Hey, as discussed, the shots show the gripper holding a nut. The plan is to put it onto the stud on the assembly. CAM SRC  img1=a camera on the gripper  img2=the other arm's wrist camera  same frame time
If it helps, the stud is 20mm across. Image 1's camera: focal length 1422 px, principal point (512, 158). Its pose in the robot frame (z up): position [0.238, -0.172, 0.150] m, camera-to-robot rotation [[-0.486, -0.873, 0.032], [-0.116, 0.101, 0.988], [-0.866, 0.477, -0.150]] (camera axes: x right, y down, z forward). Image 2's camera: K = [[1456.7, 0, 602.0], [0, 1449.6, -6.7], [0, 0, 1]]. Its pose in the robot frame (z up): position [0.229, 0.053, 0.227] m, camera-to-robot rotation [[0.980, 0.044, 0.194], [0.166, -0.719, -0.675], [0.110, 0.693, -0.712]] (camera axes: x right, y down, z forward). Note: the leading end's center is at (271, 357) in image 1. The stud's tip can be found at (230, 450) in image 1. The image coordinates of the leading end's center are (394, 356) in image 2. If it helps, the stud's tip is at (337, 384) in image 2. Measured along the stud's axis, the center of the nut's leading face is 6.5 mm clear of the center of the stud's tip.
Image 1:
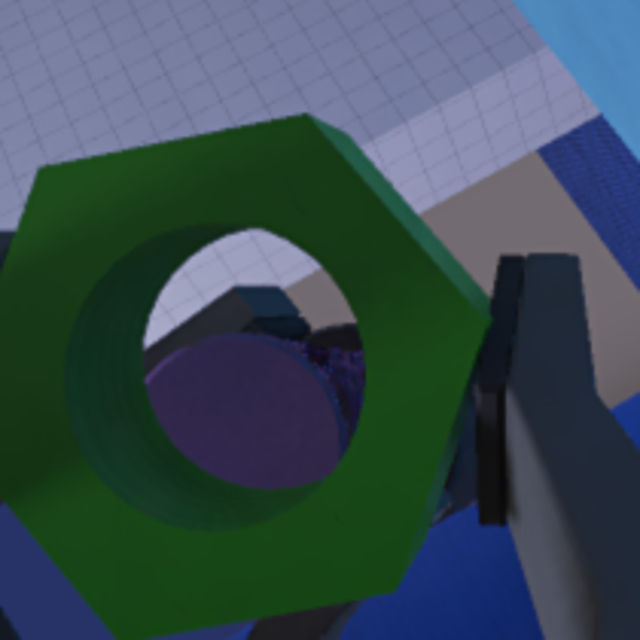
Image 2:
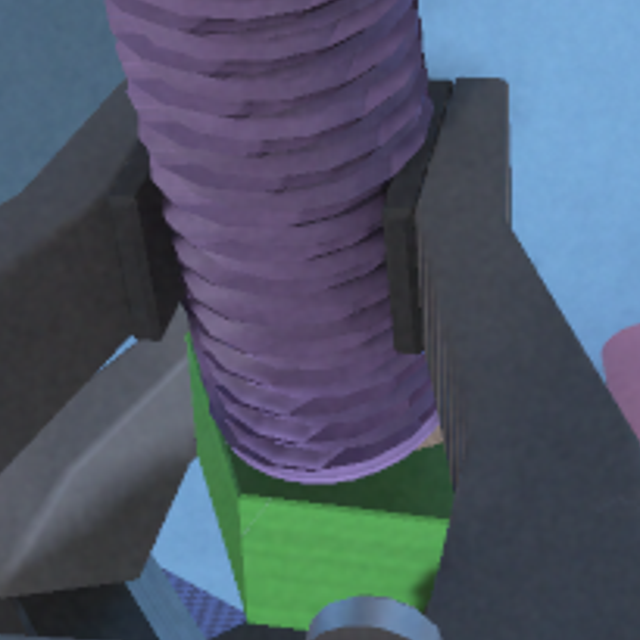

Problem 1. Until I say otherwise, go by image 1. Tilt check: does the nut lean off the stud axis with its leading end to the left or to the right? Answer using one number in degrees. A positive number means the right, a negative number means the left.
-2
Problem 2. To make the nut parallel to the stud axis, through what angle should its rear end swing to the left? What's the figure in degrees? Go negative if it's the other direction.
+2
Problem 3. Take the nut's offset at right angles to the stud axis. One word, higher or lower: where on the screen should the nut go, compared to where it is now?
lower
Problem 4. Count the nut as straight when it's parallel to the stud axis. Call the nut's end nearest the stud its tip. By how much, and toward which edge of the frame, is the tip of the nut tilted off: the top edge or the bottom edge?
6° toward the top edge
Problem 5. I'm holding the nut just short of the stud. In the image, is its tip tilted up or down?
Up
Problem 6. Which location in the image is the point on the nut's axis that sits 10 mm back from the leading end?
(239, 367)
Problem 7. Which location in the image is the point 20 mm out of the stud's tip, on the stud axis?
(148, 458)
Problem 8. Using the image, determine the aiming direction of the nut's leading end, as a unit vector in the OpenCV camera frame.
[0.05, 0.07, 1.00]
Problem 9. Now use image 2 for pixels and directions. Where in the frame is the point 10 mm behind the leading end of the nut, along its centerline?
(393, 431)
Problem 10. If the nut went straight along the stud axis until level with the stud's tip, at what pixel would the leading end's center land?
(387, 306)
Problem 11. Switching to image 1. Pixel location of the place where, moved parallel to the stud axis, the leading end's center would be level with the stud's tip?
(290, 360)
